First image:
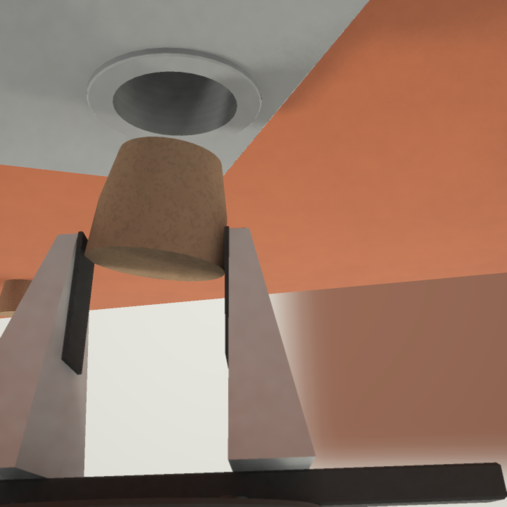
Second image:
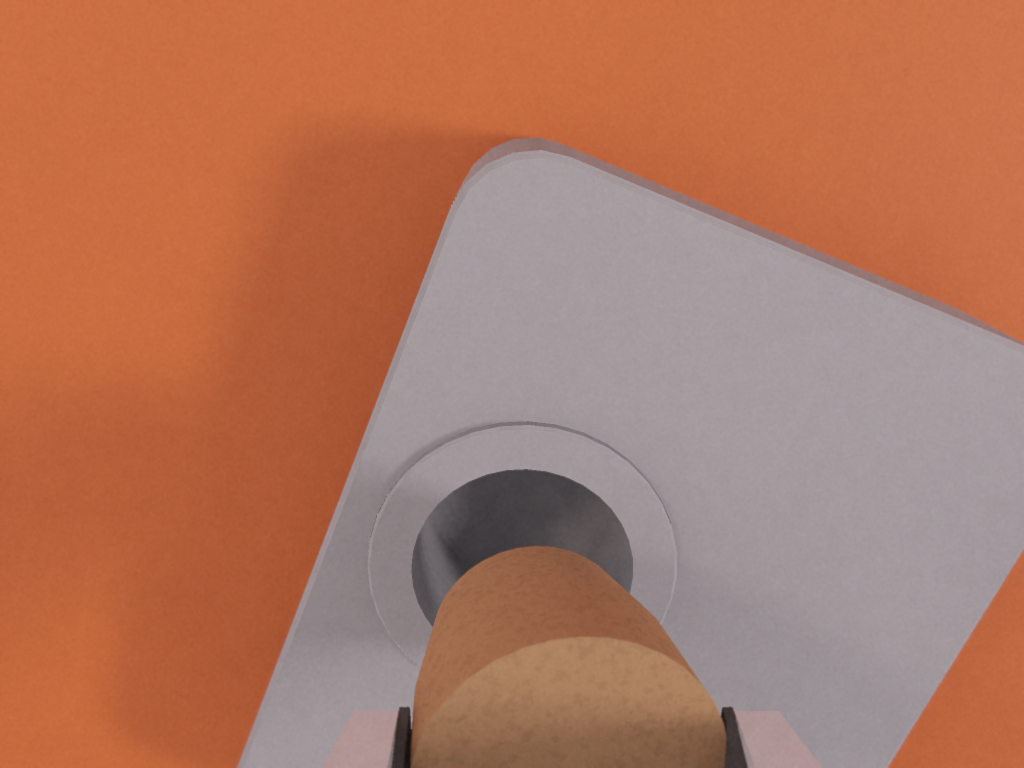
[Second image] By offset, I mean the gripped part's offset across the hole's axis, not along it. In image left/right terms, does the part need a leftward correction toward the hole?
Yes
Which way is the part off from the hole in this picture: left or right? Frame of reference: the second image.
right
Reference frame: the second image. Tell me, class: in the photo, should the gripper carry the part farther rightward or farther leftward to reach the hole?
It should carry it farther leftward.
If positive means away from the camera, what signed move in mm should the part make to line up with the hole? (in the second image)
-0.9 mm
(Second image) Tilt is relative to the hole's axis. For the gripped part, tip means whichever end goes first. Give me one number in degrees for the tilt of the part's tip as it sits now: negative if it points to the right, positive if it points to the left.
+8°
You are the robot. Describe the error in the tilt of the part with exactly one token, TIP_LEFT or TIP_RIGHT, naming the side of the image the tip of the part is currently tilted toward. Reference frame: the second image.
TIP_LEFT
